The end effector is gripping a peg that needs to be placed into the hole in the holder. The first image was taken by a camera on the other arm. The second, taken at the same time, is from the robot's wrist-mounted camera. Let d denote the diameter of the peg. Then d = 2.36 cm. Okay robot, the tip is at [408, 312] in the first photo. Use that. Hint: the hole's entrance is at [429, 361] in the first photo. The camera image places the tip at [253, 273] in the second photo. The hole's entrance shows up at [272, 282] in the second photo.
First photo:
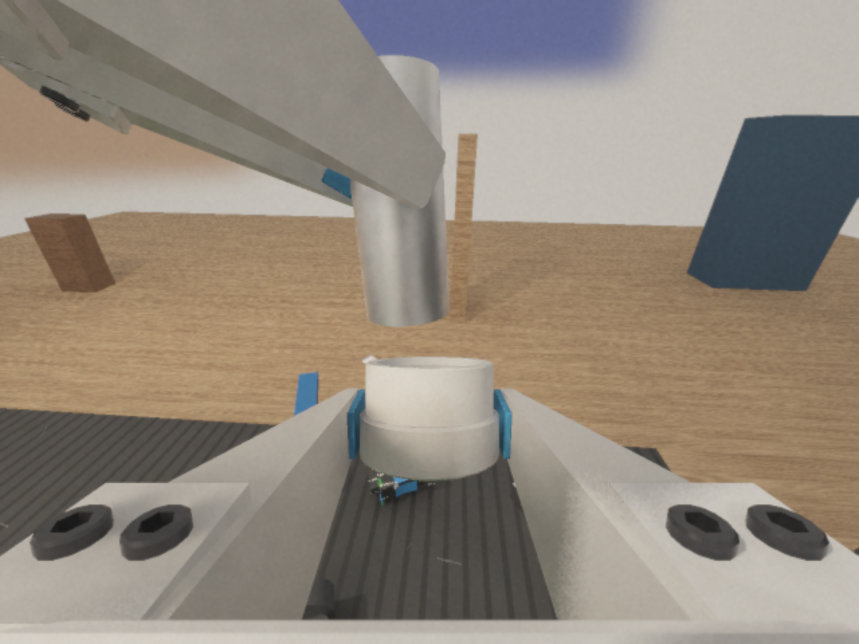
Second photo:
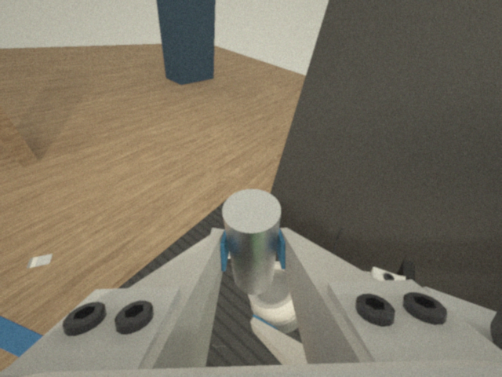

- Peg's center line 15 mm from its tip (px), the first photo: [404, 260]
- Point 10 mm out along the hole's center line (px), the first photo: [429, 324]
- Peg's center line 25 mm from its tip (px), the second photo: [252, 251]
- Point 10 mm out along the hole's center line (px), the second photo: [268, 272]
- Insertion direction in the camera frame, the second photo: [0.28, 0.84, 0.46]
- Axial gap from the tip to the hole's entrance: 13.5 mm
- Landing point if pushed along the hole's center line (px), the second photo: [259, 287]
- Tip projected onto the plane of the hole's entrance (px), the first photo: [408, 359]

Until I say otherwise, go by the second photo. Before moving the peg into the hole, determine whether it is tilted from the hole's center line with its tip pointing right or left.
Left

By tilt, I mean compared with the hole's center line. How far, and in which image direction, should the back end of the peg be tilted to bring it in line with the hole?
10.4° to the left

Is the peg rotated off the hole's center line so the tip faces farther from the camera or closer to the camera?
Farther

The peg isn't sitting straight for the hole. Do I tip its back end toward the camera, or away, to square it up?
Away

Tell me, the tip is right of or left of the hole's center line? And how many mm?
8.4 mm left

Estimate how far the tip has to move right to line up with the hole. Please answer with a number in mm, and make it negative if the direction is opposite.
8.4

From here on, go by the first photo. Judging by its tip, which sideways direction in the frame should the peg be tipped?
Left

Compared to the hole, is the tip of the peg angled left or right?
Right.

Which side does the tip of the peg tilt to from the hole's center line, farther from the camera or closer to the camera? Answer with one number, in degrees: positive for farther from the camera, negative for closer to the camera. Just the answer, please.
19.8

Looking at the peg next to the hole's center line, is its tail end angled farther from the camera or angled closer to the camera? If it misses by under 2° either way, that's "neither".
Closer
